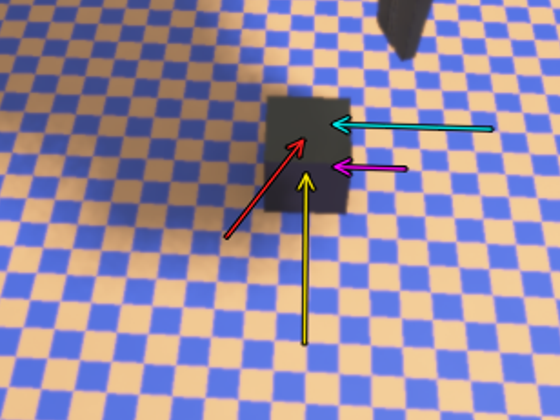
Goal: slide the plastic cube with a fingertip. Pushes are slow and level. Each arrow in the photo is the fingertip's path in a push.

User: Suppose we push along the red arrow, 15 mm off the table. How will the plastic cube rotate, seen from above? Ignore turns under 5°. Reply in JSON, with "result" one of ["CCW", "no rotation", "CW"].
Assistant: {"result": "CW"}
